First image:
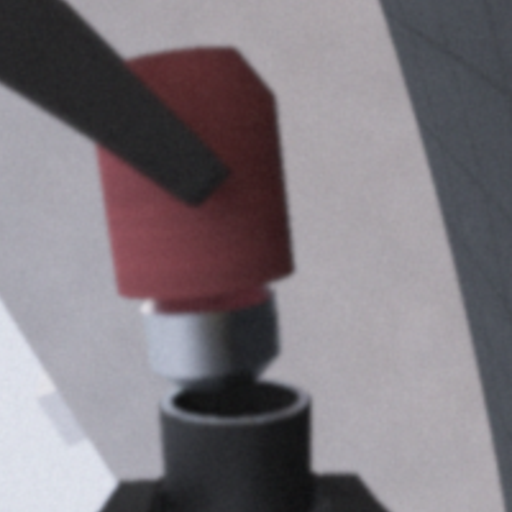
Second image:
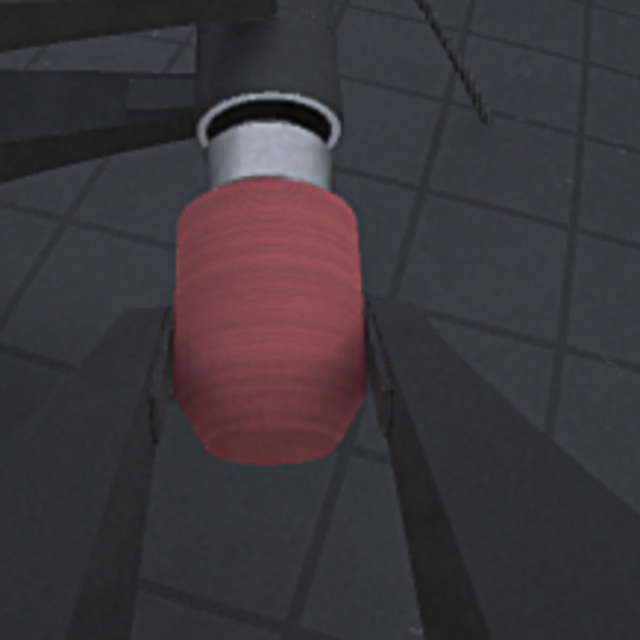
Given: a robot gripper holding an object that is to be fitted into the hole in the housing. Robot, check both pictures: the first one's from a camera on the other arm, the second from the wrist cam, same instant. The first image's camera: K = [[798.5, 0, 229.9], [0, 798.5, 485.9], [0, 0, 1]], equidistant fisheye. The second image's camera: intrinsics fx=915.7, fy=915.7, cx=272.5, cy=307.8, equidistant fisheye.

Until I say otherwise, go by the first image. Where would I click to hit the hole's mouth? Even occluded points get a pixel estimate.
[235, 398]

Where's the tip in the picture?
[218, 375]

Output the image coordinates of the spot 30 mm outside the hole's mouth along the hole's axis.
[227, 189]

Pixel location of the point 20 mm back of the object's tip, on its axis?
[200, 237]

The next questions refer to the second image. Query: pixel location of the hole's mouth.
[268, 132]

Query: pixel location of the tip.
[265, 146]

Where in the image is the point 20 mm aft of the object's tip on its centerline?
[267, 267]

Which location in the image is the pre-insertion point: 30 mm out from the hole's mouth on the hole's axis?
[273, 321]

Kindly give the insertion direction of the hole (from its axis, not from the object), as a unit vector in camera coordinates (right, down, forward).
[-0.02, -0.94, 0.35]

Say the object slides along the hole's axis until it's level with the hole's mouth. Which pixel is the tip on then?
[265, 125]

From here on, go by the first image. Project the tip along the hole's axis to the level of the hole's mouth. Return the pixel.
[219, 399]

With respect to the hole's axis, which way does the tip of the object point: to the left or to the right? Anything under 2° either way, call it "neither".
right

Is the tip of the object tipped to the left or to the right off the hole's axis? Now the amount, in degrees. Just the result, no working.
5° right

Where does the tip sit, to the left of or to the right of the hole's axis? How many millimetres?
2.2 mm left

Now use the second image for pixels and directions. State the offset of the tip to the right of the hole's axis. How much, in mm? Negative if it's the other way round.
-0.5
